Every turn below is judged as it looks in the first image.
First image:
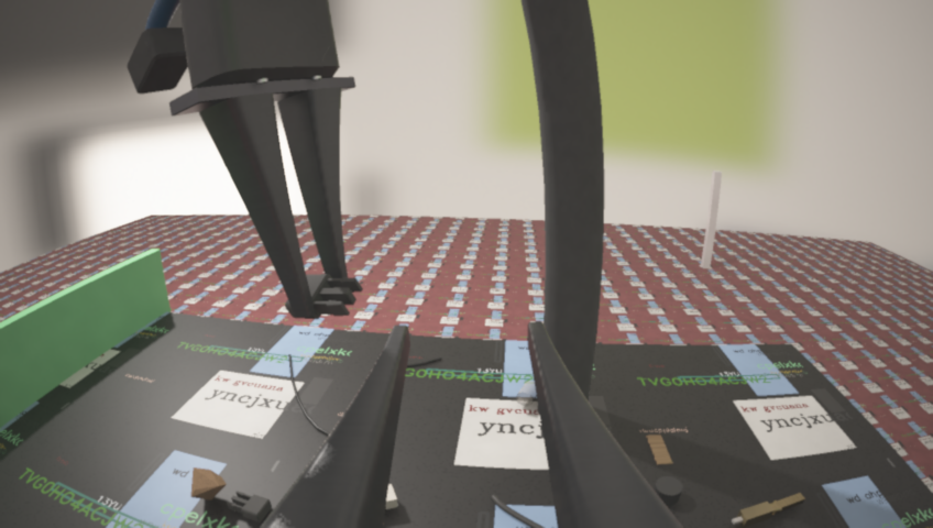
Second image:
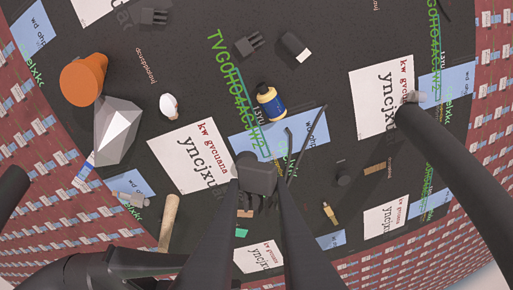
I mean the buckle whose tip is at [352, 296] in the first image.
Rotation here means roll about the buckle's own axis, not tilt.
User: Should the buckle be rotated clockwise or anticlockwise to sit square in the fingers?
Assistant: Clockwise
